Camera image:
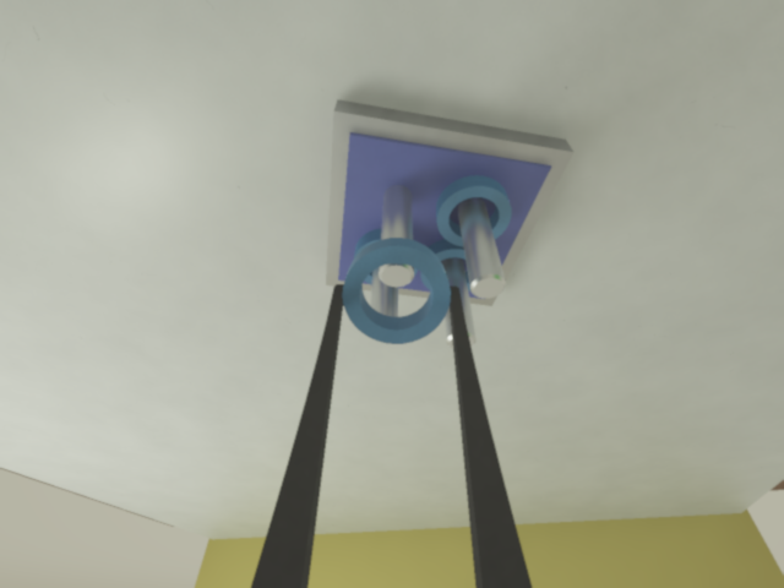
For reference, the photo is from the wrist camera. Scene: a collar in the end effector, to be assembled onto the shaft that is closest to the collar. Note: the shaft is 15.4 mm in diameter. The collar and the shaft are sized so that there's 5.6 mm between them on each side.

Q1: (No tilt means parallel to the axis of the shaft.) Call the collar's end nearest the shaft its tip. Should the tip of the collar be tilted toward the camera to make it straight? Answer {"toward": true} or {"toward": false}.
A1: {"toward": true}
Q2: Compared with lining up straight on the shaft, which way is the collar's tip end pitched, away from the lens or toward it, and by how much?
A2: Away from the lens, 23°
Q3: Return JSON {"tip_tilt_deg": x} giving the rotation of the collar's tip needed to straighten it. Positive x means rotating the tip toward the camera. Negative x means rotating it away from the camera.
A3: {"tip_tilt_deg": 23}
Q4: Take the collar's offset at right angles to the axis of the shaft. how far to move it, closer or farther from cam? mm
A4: farther, 8.5 mm
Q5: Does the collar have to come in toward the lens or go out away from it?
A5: out
